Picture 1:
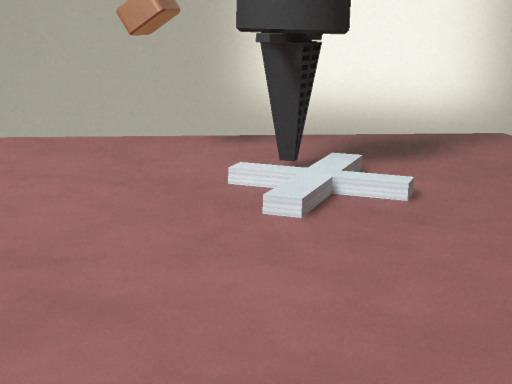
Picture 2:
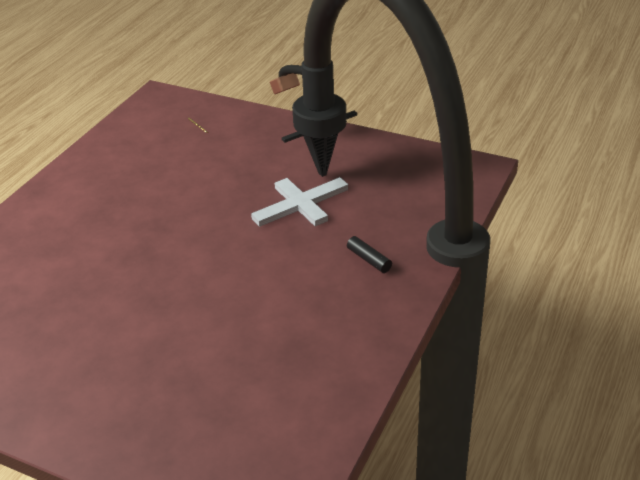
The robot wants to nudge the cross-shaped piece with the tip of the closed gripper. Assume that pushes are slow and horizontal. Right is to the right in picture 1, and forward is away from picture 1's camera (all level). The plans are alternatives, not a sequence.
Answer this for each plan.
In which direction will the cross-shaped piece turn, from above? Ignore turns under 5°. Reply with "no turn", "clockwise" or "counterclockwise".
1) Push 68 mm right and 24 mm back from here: clockwise
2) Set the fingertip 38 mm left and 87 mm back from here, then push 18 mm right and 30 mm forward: clockwise
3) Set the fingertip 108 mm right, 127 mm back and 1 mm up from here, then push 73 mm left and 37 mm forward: no turn
